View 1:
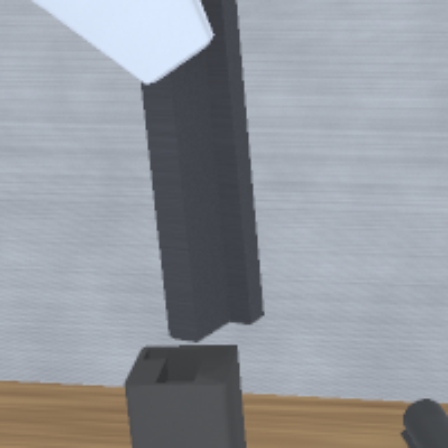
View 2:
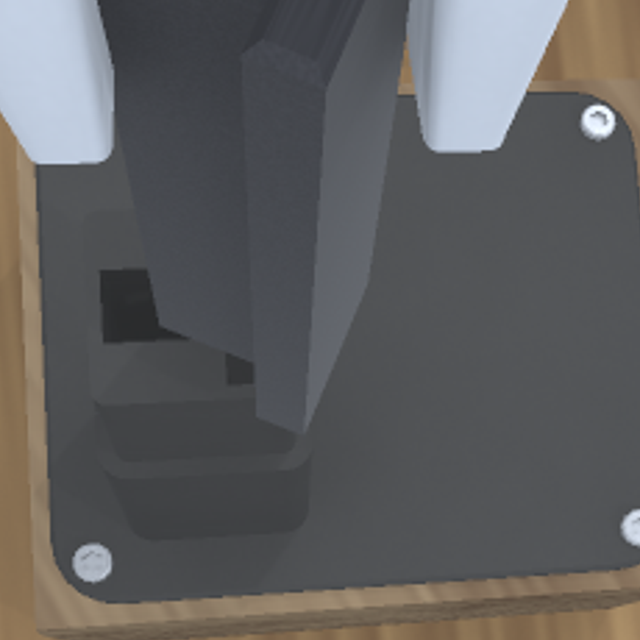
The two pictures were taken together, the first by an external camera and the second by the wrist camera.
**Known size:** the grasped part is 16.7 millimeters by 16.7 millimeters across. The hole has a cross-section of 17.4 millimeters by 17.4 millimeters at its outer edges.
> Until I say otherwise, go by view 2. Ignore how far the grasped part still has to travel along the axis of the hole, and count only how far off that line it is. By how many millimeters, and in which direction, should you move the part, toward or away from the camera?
5.0 mm away from the camera
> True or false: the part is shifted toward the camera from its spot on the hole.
True
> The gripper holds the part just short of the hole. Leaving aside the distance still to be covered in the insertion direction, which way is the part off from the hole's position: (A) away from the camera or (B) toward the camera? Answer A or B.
B
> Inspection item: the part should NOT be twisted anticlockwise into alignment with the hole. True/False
False
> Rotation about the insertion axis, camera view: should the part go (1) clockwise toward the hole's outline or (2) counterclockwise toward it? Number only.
2
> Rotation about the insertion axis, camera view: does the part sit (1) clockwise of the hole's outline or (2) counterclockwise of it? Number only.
1
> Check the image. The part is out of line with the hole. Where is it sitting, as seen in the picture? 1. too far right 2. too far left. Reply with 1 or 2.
1
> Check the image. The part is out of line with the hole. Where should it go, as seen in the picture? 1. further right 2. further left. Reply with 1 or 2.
2
